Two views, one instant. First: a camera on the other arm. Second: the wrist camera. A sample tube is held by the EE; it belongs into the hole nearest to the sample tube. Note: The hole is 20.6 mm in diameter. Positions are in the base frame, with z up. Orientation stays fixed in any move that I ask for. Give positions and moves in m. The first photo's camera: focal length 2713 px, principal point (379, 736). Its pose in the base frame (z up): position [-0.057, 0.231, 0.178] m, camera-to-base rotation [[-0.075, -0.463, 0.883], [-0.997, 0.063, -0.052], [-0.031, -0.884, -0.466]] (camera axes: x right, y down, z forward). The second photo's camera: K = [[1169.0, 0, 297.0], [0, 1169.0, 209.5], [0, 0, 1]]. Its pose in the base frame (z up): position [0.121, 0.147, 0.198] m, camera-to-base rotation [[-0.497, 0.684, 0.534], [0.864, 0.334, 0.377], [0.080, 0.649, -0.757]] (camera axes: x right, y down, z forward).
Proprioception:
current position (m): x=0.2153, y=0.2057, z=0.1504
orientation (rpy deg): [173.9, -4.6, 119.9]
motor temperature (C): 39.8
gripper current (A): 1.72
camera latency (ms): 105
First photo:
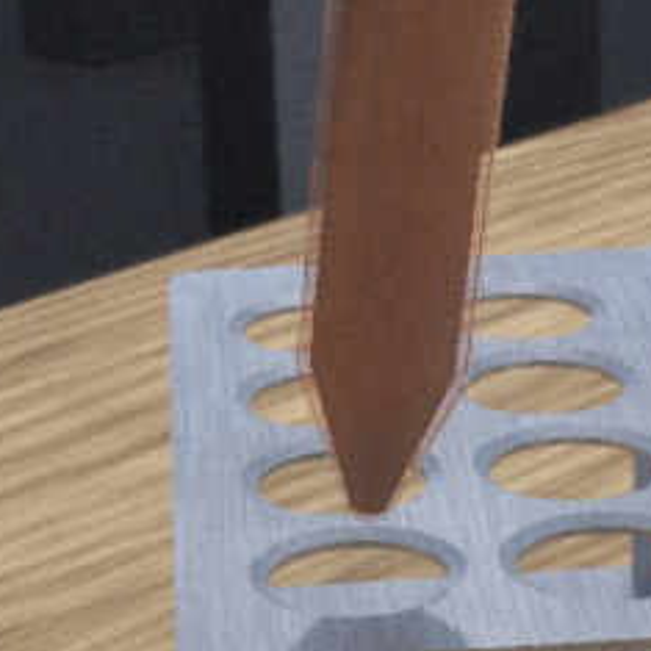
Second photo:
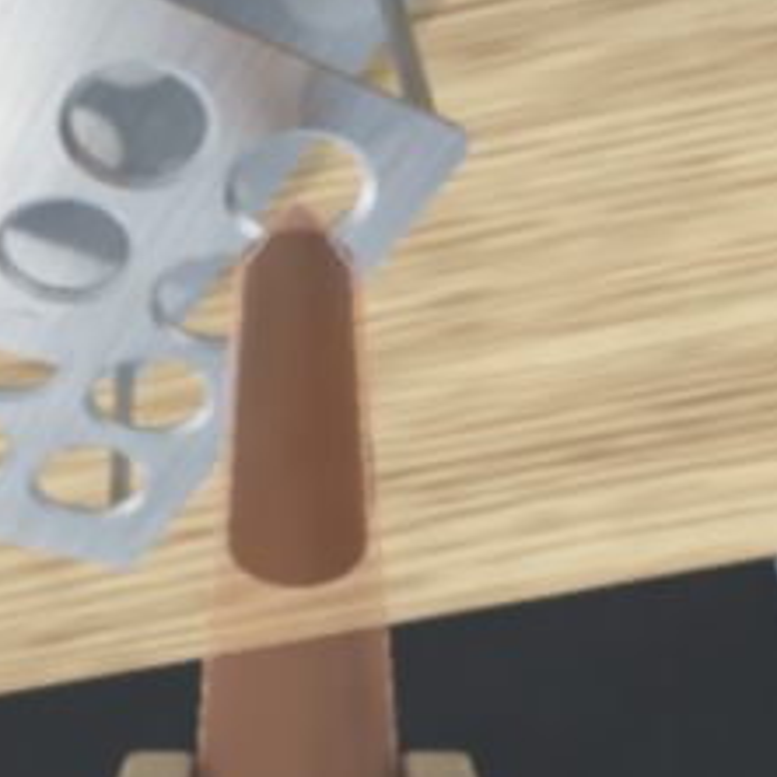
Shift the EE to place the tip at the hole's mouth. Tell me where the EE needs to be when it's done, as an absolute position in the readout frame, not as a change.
x=0.2156, y=0.2069, z=0.1436

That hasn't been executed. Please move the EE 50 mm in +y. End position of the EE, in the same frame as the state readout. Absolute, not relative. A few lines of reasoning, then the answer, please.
Now at x=0.2153, y=0.2057, z=0.1504
Move by x=0.0000, y=0.0500, z=0.0000
x: 0.2153 + 0.0000 = 0.2153
y: 0.2057 + 0.0500 = 0.2557
z: 0.1504 + 0.0000 = 0.1504
Answer: x=0.2153, y=0.2557, z=0.1504
